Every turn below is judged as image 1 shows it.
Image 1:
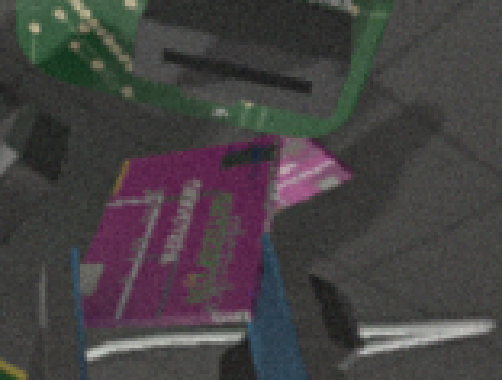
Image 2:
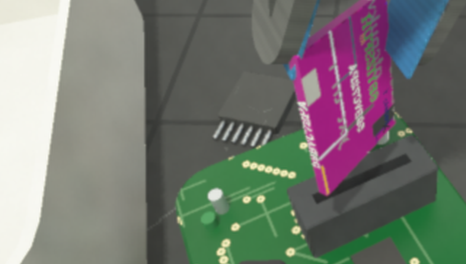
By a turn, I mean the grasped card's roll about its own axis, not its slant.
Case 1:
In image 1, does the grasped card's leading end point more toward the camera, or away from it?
away
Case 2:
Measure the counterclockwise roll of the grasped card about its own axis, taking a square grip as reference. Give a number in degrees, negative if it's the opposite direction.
26
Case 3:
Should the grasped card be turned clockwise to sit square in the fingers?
yes
